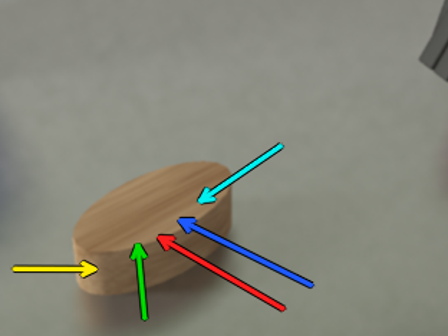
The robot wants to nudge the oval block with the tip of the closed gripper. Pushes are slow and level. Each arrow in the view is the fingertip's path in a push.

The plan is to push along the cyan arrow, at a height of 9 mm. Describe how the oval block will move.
It slides along with almost no turn.

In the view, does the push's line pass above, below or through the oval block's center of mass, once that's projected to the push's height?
Through it

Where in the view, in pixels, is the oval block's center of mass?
[154, 226]

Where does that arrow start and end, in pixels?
From [280, 146] to [200, 200]
